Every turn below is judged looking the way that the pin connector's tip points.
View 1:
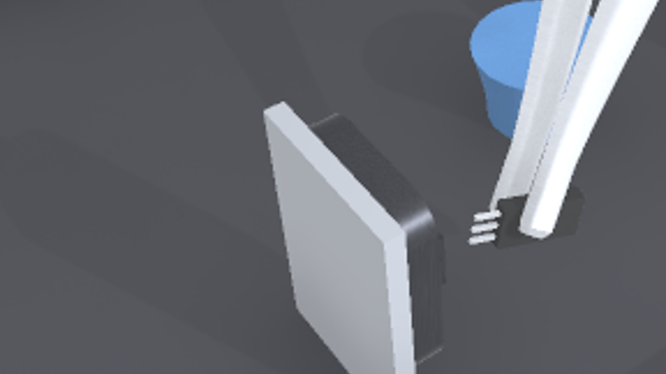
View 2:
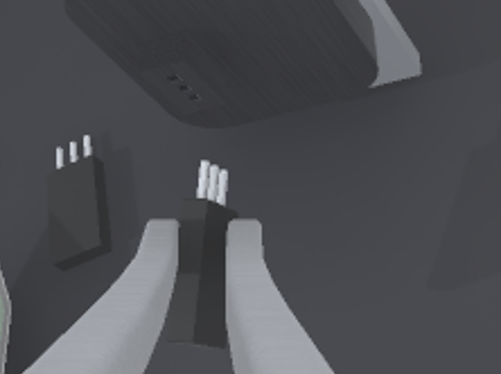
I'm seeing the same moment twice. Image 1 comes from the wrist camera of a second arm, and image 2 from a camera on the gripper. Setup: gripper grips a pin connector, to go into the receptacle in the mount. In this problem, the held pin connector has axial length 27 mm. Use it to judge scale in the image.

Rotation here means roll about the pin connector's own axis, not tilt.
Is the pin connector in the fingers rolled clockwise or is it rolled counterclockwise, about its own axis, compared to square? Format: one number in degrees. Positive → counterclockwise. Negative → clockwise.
24
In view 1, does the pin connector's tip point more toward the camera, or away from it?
Toward
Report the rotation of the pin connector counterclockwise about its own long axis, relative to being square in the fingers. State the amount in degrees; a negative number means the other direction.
24
